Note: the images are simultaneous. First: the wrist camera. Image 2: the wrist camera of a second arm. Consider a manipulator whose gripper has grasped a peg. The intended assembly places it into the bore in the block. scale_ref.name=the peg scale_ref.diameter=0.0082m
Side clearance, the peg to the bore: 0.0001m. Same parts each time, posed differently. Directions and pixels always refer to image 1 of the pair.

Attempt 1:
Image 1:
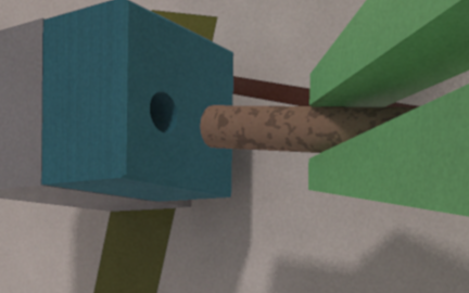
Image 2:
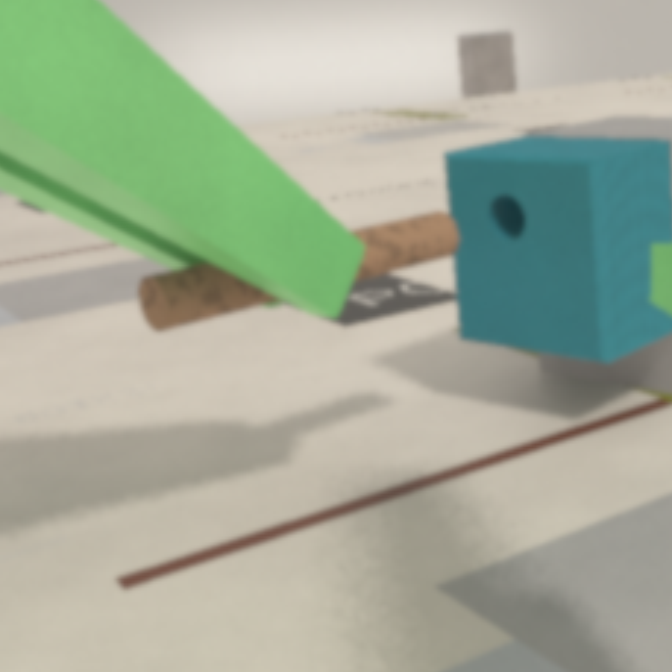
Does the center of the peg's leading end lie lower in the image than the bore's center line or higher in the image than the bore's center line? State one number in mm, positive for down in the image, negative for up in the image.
4
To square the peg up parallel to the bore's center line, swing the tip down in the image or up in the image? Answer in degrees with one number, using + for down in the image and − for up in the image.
7
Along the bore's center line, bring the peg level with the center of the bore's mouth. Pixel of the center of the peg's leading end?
[166, 132]

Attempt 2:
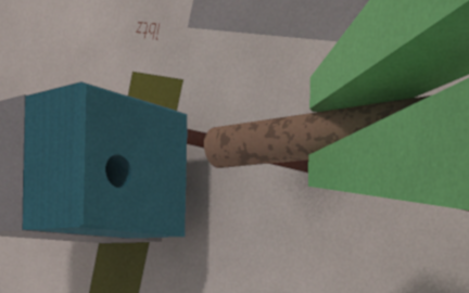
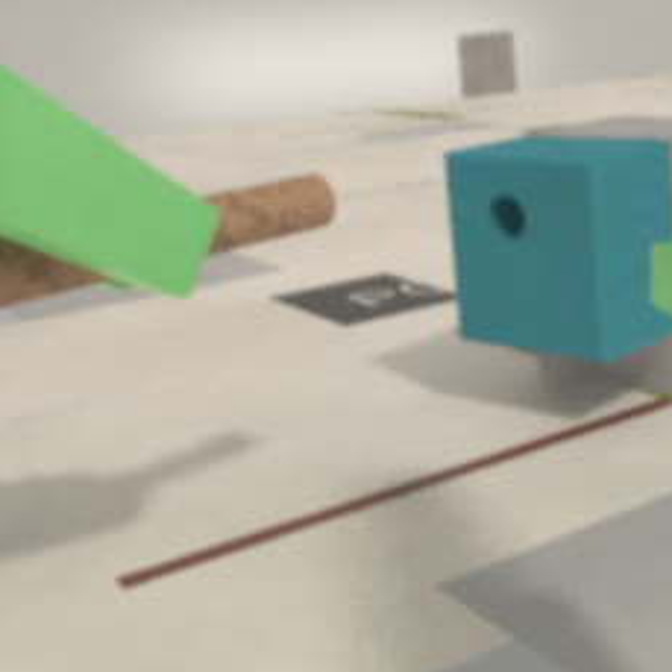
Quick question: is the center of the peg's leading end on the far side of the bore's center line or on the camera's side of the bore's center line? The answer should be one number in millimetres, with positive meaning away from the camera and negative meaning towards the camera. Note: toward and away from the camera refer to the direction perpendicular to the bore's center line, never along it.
-10
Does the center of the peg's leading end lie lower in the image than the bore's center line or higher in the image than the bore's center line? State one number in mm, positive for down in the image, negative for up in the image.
-2
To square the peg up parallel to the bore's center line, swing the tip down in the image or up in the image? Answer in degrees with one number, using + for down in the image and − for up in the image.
0
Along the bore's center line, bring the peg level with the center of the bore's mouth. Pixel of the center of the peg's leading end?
[84, 165]

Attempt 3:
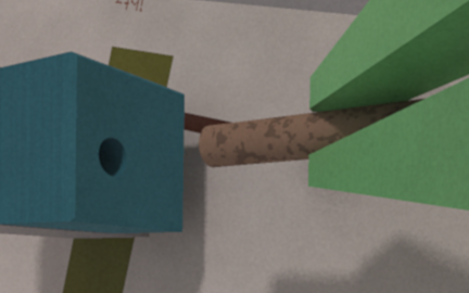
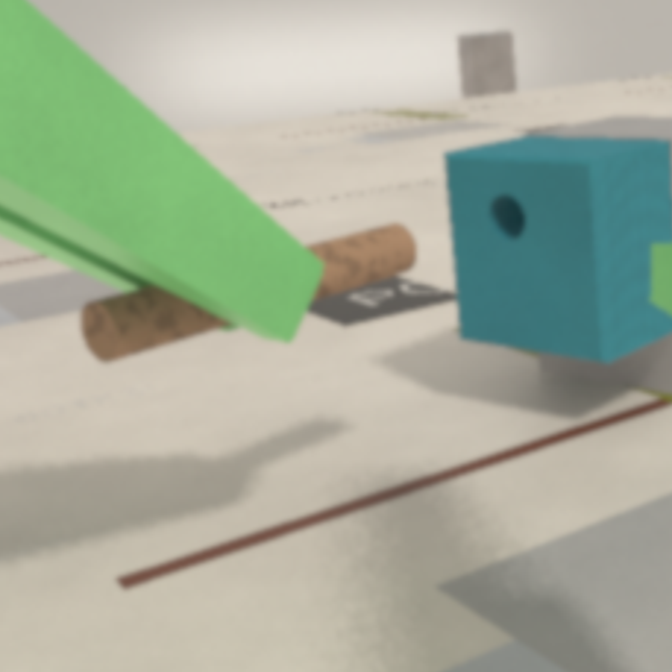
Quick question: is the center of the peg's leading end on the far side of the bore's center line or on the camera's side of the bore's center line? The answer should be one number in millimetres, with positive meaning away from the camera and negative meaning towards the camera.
0
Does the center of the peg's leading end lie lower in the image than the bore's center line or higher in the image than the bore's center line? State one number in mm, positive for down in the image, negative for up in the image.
0
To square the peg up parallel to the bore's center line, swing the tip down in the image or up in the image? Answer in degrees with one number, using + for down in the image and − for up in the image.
0
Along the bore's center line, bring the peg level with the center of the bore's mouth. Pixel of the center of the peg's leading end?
[112, 157]

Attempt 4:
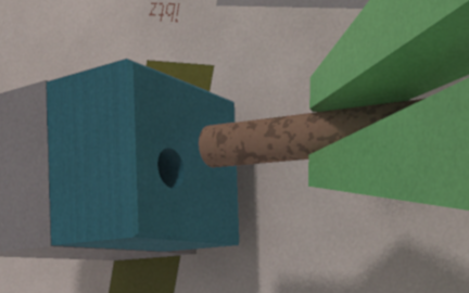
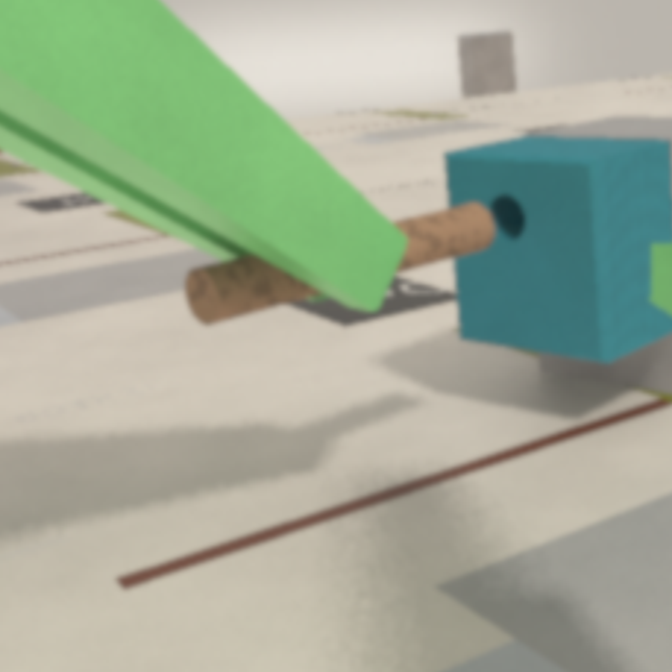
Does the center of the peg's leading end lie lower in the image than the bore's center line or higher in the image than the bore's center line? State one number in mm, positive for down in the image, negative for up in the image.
-3
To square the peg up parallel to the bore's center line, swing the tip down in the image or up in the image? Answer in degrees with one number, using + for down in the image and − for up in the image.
3
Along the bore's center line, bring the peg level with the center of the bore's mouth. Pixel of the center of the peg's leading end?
[168, 154]

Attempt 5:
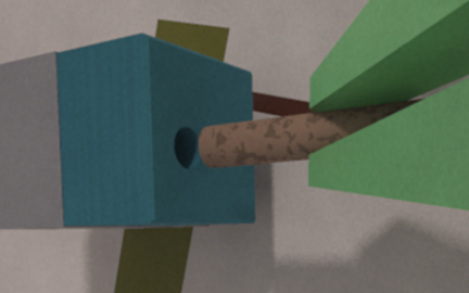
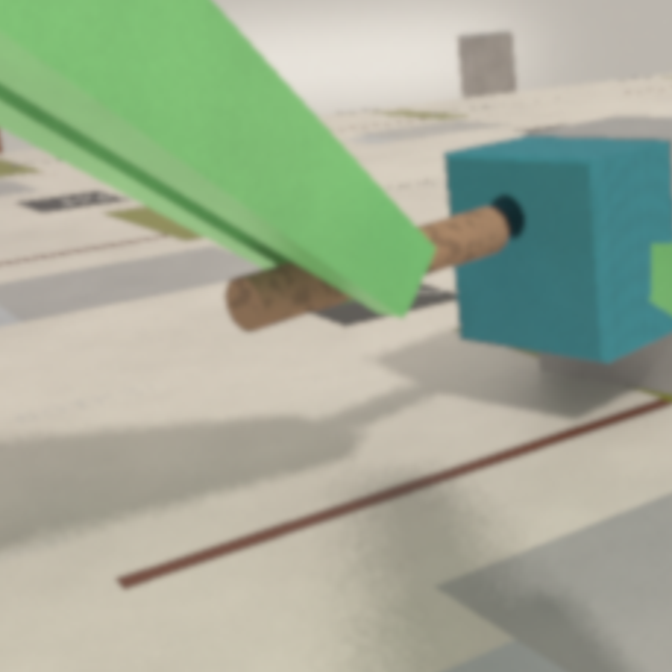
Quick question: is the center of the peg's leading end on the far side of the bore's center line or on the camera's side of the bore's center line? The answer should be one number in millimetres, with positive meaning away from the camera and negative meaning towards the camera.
1
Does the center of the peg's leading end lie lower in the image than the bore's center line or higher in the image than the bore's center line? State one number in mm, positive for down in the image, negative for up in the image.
0
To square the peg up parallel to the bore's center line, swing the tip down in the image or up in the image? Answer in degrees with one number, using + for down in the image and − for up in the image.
0
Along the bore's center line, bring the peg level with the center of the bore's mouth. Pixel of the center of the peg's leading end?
[192, 149]
